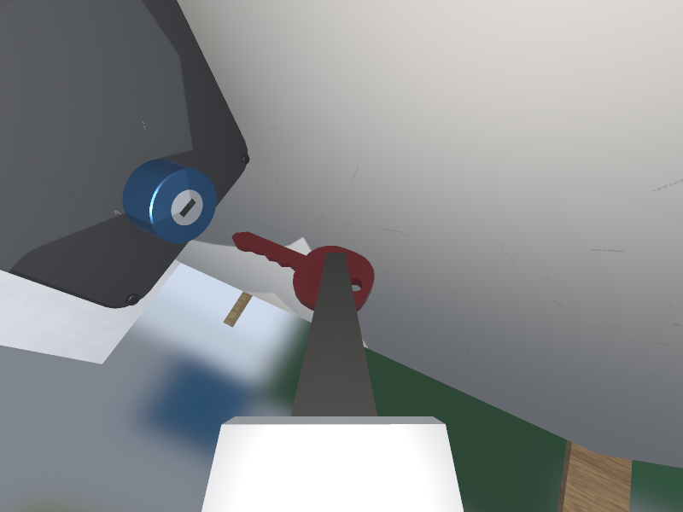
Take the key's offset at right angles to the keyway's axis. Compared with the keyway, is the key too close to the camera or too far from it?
Too close
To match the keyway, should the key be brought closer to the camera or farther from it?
Farther
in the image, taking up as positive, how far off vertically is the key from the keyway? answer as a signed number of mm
-2.8 mm
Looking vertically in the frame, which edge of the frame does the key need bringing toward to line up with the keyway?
The top edge
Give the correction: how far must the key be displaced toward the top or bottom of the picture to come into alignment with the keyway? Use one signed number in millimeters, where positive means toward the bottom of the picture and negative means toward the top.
-2.8 mm
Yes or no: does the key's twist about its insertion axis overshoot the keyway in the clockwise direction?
Yes
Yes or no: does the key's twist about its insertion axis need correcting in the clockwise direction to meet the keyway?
No
